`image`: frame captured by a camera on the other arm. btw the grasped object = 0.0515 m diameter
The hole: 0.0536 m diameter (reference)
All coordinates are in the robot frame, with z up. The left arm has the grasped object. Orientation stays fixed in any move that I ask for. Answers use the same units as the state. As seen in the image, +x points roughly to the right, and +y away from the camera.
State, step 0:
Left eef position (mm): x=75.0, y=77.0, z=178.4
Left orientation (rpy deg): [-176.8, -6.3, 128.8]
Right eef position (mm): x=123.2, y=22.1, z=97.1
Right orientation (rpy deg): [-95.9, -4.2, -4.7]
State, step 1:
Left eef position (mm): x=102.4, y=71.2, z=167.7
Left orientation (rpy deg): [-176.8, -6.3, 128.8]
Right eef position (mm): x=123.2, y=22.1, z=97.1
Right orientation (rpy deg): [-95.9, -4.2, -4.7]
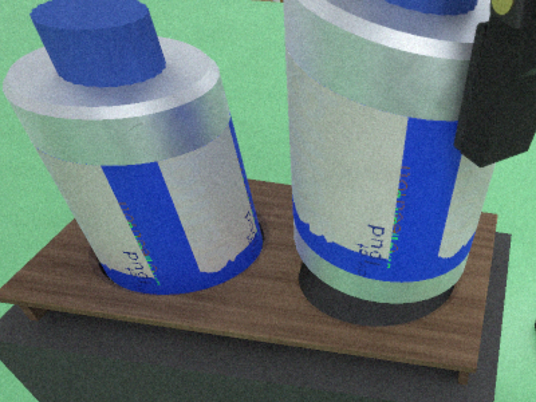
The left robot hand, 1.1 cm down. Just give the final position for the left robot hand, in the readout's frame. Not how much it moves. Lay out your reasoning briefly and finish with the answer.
Now at x=102.4, y=71.2, z=167.7
Move by x=0.0, y=0.0, z=-11.0
x: 102.4 + 0.0 = 102.4
y: 71.2 + 0.0 = 71.2
z: 167.7 - 11.0 = 156.7
Final answer: x=102.4, y=71.2, z=156.7
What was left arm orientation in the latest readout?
[-176.8, -6.3, 128.8]
